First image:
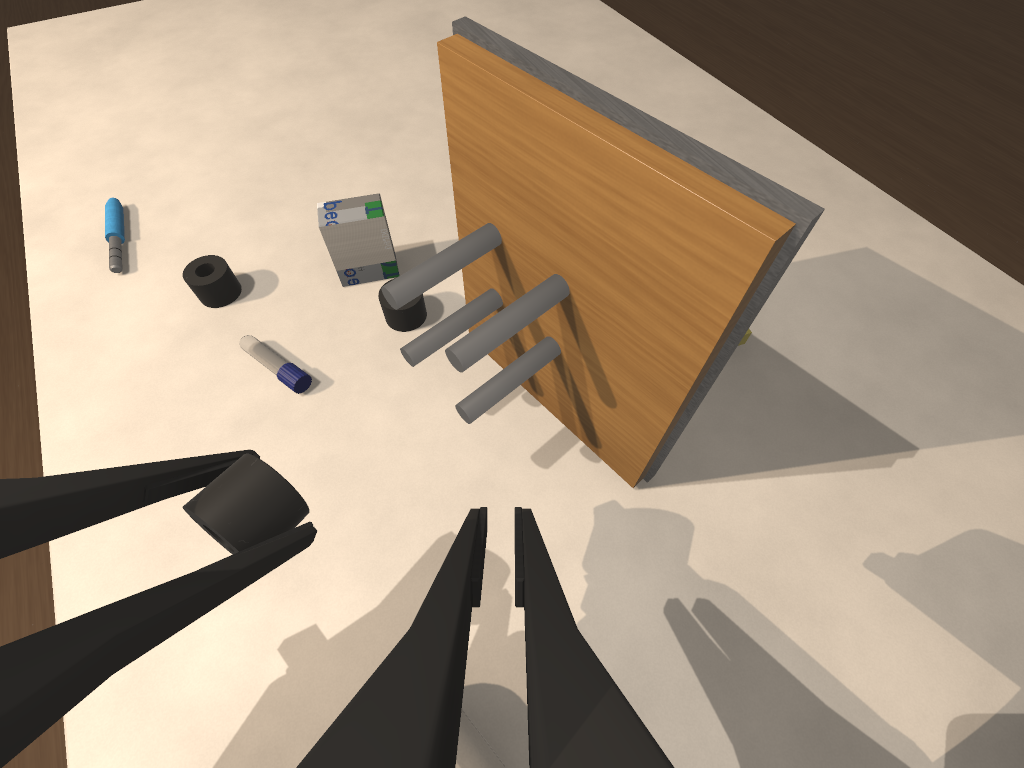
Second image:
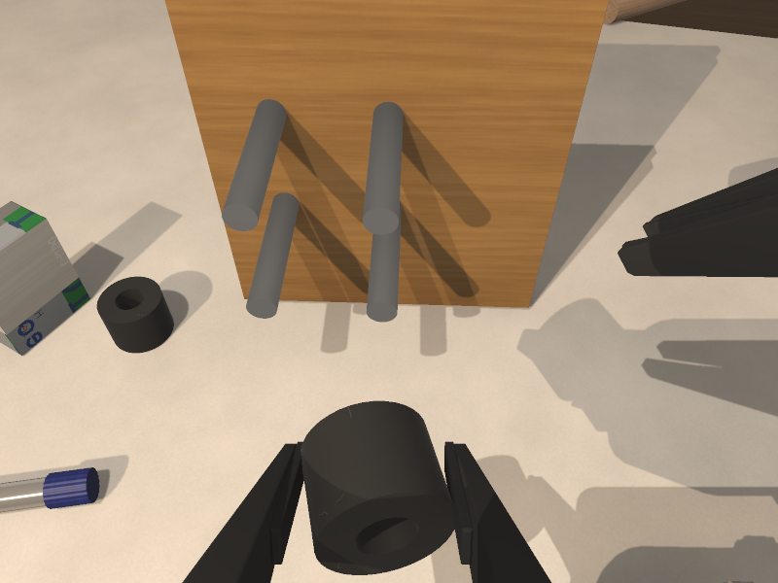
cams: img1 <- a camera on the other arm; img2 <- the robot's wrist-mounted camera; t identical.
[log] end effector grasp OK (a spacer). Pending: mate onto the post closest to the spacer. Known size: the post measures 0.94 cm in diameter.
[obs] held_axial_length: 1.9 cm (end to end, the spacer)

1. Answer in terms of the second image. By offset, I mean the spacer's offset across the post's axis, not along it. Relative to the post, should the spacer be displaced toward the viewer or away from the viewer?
Away from the viewer
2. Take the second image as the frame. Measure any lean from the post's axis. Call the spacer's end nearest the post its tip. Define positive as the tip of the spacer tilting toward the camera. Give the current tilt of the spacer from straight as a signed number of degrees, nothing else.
-10.1
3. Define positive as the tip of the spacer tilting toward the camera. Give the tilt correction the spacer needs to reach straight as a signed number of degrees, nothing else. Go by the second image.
10.1
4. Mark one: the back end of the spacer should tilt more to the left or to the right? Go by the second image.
left
